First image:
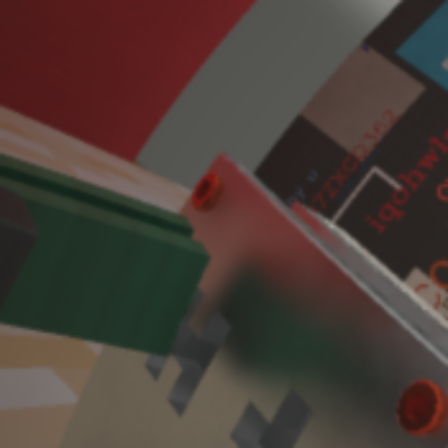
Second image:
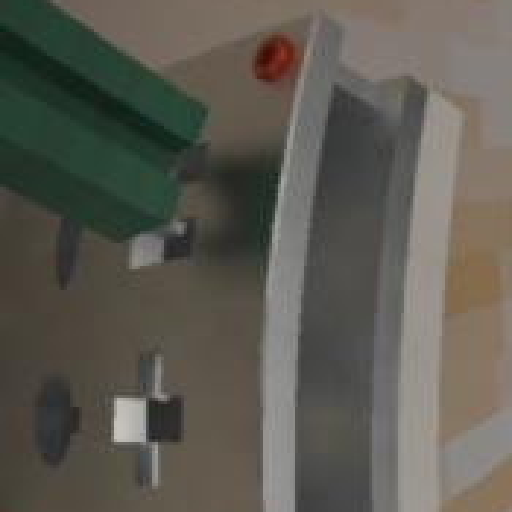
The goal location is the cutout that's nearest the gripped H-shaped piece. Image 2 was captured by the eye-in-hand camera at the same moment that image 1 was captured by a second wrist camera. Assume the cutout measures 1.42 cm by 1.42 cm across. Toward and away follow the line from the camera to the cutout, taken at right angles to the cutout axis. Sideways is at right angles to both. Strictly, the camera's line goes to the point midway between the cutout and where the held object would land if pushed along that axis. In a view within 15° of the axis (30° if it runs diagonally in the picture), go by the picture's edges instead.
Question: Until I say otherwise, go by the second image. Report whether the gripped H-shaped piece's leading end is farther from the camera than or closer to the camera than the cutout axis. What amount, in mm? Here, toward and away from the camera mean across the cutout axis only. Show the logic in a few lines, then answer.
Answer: The second image: tip at (163, 178), cutout at (166, 206)
The first image: tip at (177, 284), cutout at (184, 346)
Let g be the gap along the axis, d the offset away from the second image's camera, and s the offset downward in the second image
s ≈ -2.9 mm
In the second image it looks 1.5 mm out along the axis: 0.83 g + 0.56 d + 0.01 s = 1.5
In the first image it looks -7.0 mm across the axis (down is positive): 0.78 d + 0.63 s = -7.0
Solving: g = 6.3 mm, d = -6.6 mm
=> Closer, 6.6 mm

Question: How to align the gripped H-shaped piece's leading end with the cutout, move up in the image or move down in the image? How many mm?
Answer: Down, 2.9 mm

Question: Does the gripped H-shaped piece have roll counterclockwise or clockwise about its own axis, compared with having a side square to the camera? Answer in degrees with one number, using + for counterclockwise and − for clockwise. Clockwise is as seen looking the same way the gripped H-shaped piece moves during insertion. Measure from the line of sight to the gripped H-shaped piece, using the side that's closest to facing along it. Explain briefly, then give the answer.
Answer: Across its tip, its midline runs from (147, 231) to (181, 127)
Square to the camera, that would run from (139, 231) to (189, 126)
So it's rolled about 22° counterclockwise
=> 22

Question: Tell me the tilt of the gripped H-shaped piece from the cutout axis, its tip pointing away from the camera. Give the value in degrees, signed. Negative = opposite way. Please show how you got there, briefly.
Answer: If it were straight, the gripped H-shaped piece would be seen about 57° from end-on
It's seen about 68° from end-on
Its tail end leans 68 - 57 = 11° farther from the camera, so its tip points closer to the camera
=> -11

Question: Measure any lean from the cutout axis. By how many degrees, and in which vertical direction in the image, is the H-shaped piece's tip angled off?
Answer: 7° down

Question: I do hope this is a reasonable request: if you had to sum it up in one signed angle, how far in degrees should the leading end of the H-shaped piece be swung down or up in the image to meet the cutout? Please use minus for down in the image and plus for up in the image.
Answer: +7°
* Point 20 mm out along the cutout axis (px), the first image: (74, 310)
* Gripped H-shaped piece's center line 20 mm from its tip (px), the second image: (30, 102)
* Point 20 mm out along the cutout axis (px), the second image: (44, 163)
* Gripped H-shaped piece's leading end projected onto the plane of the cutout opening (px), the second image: (201, 192)
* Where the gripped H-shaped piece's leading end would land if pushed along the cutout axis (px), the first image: (209, 298)
